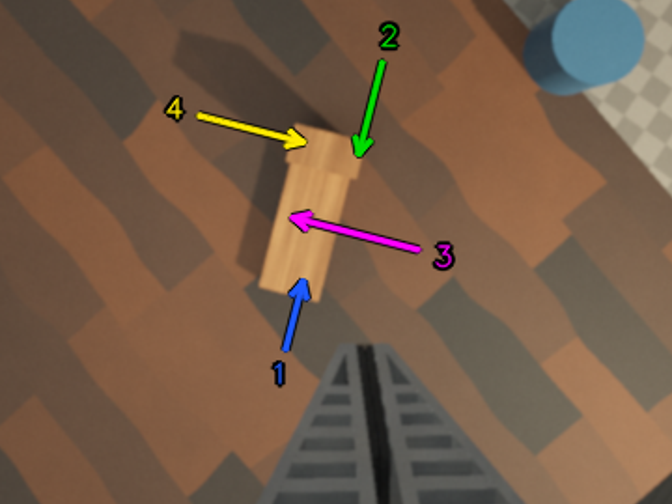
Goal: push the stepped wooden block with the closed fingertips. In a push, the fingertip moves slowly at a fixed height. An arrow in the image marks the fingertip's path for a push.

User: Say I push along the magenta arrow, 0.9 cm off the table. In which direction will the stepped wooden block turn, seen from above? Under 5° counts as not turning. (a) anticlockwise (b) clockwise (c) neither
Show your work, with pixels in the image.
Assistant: The push goes from [417, 249] to [293, 217].
In the image, it goes mostly left.
The center of mass is at [314, 191].
The push's line passes below the center of mass.
Pushing left, below the center of mass, turns it clockwise.
Answer: b
